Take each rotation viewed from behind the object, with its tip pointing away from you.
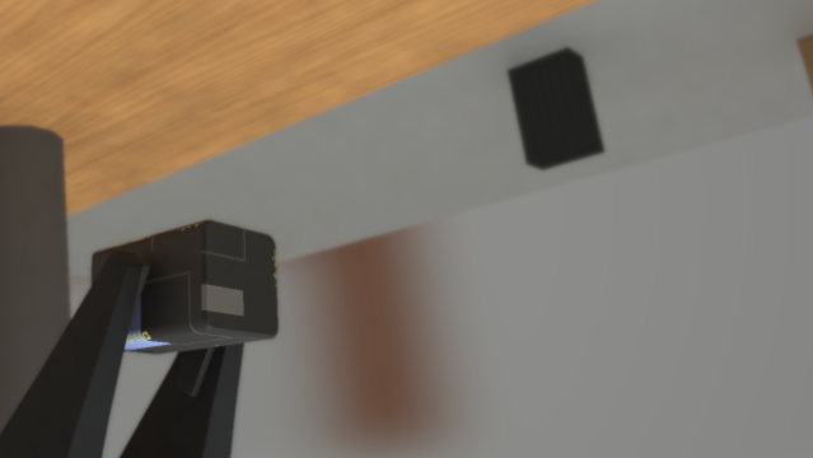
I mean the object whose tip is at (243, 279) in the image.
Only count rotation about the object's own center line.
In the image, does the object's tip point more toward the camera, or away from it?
Toward

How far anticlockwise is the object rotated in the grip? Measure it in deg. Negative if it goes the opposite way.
4.1
